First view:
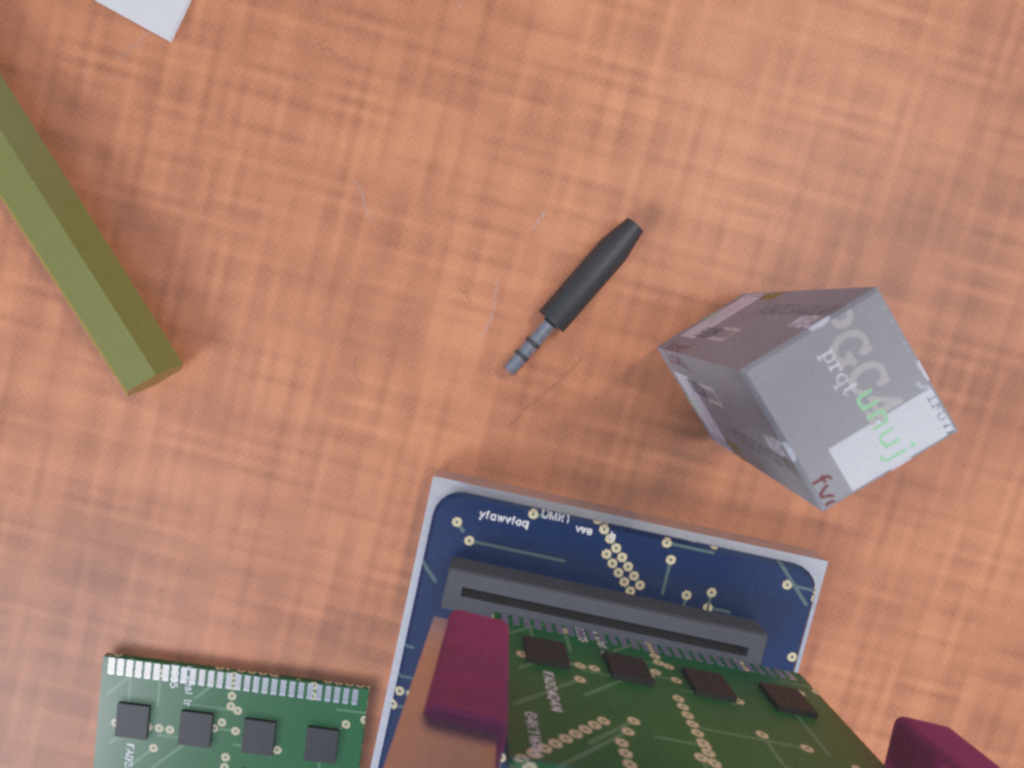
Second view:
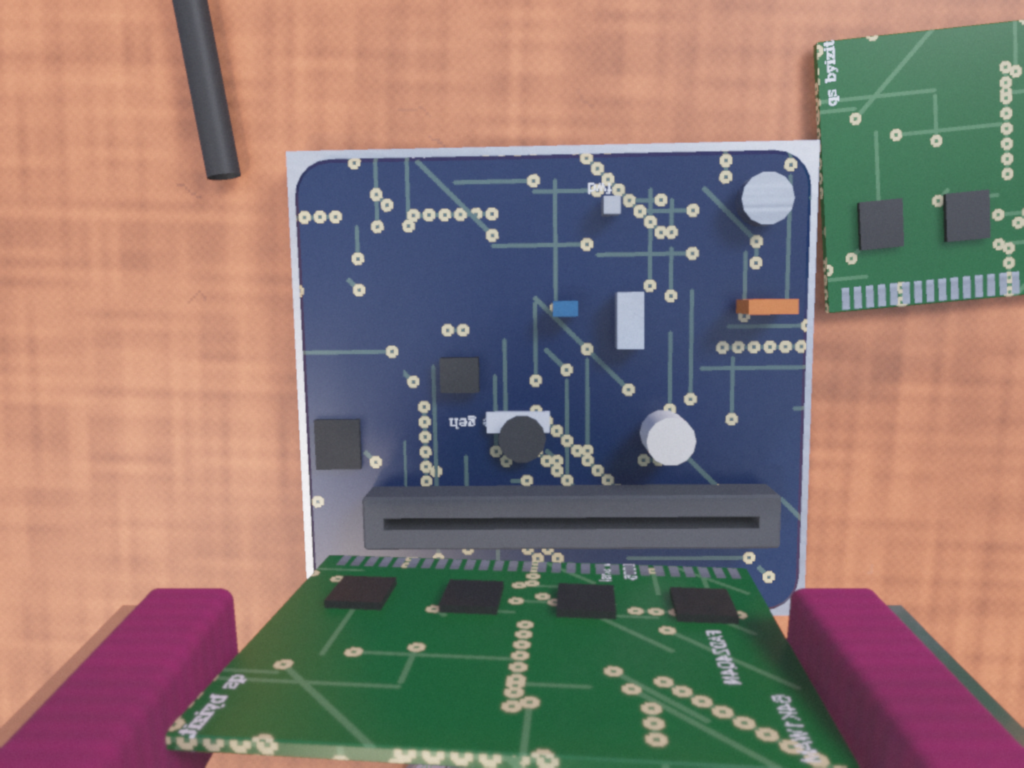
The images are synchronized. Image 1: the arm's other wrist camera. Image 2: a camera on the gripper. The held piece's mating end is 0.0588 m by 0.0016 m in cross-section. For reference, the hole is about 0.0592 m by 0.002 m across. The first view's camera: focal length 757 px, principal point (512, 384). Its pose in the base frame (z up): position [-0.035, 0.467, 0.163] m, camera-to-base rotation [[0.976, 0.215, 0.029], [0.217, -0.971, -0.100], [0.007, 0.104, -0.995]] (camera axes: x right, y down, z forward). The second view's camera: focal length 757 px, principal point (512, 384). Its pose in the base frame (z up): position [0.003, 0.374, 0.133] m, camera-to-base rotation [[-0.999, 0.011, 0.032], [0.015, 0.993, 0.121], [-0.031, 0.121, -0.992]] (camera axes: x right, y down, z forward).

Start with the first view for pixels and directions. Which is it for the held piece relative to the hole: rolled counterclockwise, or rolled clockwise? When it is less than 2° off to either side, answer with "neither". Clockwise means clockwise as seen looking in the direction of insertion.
neither
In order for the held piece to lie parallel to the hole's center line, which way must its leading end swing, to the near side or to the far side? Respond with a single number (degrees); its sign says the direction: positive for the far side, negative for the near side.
1.2
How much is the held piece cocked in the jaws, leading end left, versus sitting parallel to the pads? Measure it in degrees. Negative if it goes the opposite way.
5.2
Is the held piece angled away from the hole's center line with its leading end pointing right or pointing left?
left
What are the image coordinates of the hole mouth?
(605, 622)
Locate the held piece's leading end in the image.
(648, 646)
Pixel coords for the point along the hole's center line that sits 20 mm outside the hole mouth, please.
(620, 669)
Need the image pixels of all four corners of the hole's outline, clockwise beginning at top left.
(465, 587), (746, 647), (743, 656), (463, 596)
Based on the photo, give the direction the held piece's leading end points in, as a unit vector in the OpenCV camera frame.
[-0.07, -0.10, 0.99]
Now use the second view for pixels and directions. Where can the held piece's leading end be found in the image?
(532, 566)
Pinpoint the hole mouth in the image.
(570, 523)
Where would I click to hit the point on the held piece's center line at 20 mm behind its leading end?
(521, 630)
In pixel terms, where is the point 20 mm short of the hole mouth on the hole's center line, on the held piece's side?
(576, 569)
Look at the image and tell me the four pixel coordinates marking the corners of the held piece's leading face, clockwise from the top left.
(335, 554), (739, 567), (738, 578), (336, 565)
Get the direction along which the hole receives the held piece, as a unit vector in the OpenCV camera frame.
[0.03, -0.12, 0.99]
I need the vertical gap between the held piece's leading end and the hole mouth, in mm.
12.9
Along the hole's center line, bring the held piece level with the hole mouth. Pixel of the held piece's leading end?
(532, 537)
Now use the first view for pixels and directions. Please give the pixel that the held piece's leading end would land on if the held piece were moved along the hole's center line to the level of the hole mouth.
(636, 617)
